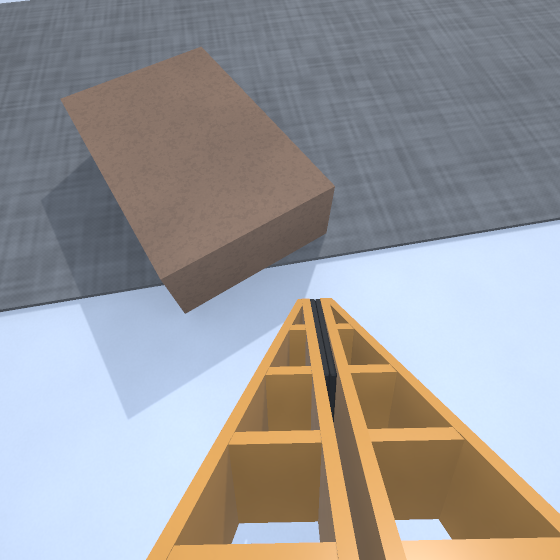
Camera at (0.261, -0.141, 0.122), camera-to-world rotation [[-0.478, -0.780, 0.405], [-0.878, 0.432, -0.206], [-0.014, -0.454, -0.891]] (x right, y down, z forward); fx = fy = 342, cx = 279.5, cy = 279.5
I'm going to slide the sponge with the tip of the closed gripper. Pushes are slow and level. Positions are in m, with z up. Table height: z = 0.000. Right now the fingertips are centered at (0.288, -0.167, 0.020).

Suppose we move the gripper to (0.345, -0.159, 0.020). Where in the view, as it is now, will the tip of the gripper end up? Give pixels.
(218, 207)

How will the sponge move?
It slides along with almost no turn.

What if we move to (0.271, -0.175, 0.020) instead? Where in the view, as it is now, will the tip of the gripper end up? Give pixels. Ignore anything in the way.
(369, 359)

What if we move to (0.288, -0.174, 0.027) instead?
(337, 303)
